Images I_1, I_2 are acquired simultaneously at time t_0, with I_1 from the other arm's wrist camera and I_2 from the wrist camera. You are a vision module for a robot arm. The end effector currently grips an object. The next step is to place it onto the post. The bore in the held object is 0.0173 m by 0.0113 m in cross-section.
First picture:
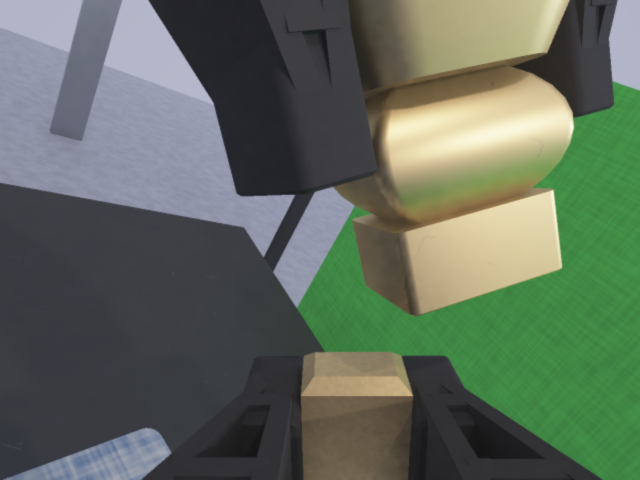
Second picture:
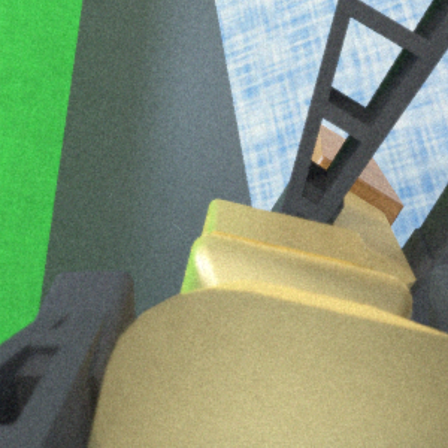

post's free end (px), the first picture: (354, 363)
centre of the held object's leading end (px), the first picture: (456, 277)
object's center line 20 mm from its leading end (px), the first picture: (434, 146)
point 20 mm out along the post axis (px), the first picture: (356, 244)
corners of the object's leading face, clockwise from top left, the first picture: (363, 285), (487, 248), (566, 268), (413, 319)
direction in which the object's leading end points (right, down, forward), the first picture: [0.22, 0.96, 0.20]
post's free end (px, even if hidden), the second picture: (359, 281)
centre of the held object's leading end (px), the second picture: (272, 265)
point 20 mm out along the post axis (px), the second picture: (368, 326)
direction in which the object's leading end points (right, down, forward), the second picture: [0.02, -0.23, 0.97]
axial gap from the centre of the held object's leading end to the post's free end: 0.014 m
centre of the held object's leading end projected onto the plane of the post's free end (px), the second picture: (277, 242)
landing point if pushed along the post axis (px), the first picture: (449, 356)
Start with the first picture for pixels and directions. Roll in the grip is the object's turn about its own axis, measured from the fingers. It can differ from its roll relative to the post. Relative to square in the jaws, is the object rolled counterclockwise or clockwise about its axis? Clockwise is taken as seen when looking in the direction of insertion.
clockwise
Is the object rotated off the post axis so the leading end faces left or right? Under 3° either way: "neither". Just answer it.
right
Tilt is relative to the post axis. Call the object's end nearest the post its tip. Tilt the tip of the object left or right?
Left
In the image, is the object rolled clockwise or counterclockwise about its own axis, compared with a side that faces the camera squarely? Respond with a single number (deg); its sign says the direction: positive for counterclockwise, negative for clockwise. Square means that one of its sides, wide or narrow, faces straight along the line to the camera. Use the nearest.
29.5
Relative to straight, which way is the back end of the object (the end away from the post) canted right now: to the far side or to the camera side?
Far side
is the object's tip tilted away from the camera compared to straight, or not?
no
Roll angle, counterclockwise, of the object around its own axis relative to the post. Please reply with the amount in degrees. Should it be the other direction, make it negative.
17.0
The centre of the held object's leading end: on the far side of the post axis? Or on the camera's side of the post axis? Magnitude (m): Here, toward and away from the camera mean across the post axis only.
0.005 m to the far side
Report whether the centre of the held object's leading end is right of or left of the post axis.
right
